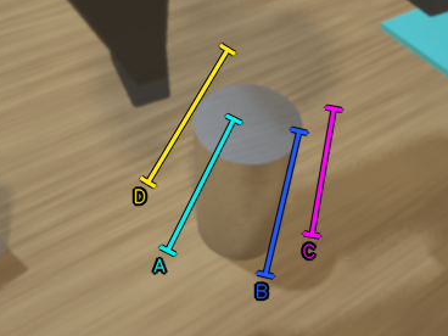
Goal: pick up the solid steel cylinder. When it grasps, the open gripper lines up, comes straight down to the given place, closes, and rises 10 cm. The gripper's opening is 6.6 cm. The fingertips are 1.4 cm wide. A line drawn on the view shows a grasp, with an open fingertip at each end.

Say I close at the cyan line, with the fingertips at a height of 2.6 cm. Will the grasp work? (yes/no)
yes
